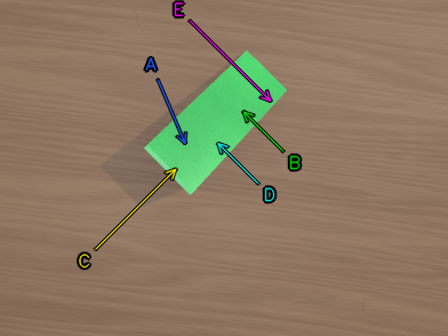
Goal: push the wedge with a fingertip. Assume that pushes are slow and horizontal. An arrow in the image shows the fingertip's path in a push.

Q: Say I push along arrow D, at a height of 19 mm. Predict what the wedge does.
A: It slides along with almost no turn.
